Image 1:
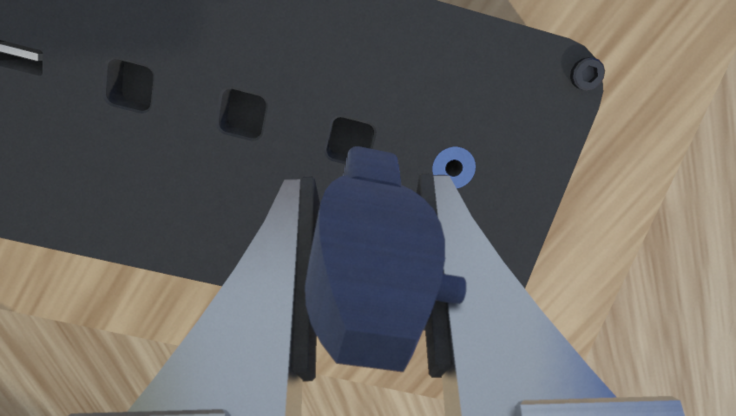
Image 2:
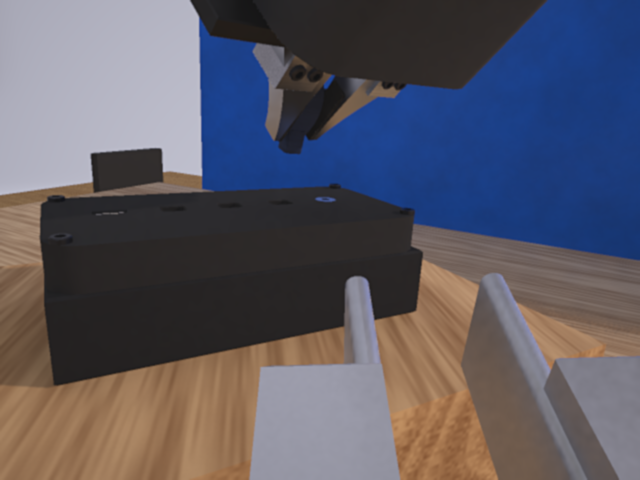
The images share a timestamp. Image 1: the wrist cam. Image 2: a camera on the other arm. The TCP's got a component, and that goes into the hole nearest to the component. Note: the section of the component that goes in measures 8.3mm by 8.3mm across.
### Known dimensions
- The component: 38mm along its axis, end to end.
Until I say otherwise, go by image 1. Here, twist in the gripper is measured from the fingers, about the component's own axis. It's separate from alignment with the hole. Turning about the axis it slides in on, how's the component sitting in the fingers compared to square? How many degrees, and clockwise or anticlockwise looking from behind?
14 degrees clockwise
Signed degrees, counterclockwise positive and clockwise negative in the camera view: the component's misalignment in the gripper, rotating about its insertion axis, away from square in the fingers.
-14°
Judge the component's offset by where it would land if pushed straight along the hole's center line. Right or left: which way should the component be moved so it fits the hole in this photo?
left
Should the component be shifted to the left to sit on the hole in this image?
Yes
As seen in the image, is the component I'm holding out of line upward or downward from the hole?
downward
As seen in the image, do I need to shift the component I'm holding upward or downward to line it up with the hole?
upward
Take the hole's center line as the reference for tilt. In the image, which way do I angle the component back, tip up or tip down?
Tip down
